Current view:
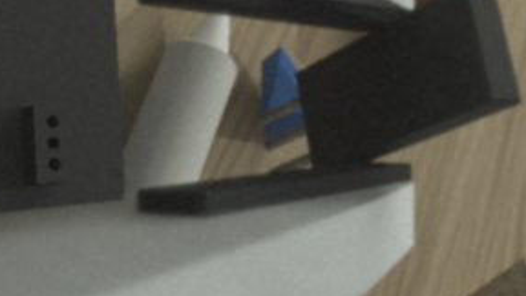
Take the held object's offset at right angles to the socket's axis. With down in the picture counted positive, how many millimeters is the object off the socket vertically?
4.6 mm

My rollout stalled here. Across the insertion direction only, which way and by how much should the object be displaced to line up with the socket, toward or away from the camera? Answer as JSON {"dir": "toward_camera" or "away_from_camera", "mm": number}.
{"dir": "toward_camera", "mm": 3.5}

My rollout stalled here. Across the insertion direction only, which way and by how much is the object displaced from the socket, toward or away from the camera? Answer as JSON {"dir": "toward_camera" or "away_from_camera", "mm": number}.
{"dir": "away_from_camera", "mm": 3.5}

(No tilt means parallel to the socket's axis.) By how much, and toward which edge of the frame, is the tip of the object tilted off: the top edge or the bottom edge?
9° toward the bottom edge
